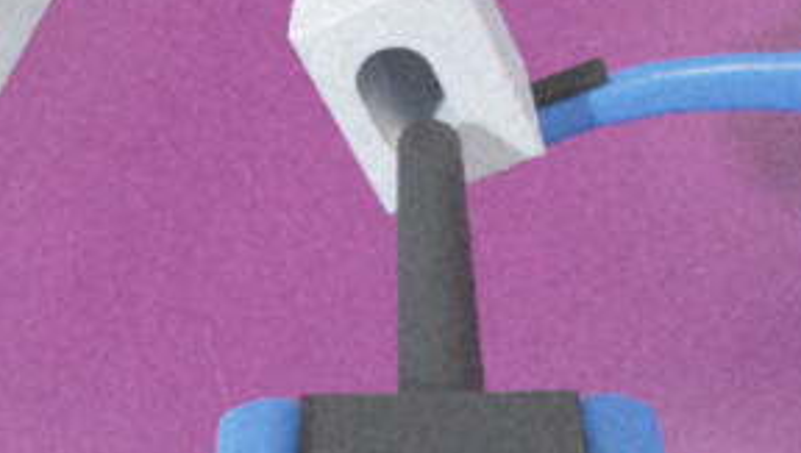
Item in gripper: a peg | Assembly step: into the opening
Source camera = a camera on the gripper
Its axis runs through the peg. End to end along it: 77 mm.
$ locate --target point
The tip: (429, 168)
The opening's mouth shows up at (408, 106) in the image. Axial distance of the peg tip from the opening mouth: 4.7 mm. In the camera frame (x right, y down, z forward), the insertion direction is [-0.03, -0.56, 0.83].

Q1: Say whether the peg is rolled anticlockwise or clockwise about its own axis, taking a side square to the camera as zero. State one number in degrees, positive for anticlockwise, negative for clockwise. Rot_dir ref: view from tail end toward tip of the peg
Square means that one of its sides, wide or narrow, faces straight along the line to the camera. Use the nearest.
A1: -3
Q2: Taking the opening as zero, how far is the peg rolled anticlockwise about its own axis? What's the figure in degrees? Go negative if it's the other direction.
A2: -24
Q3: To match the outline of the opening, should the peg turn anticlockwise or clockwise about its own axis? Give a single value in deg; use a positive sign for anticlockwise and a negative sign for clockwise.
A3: +24
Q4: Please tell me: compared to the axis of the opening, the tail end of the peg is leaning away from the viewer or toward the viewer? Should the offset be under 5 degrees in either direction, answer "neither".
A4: neither
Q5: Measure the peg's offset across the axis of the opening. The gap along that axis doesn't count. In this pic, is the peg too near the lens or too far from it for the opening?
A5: Too far
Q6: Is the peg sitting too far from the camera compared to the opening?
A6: Yes
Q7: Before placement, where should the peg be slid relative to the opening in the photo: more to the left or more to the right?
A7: It should be slid more to the left.
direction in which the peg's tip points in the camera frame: [-0.02, -0.54, 0.84]
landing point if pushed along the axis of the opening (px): (427, 149)
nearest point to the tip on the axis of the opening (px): (409, 125)
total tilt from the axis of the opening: 1 degree
